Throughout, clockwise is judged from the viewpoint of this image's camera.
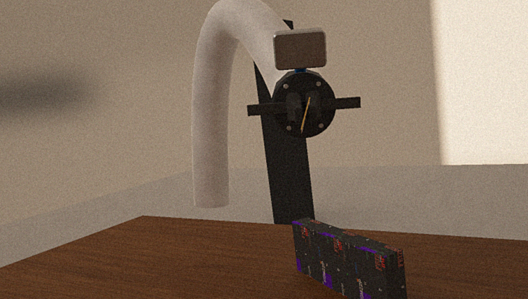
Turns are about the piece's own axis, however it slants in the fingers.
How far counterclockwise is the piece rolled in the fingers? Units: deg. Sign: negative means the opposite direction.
-19
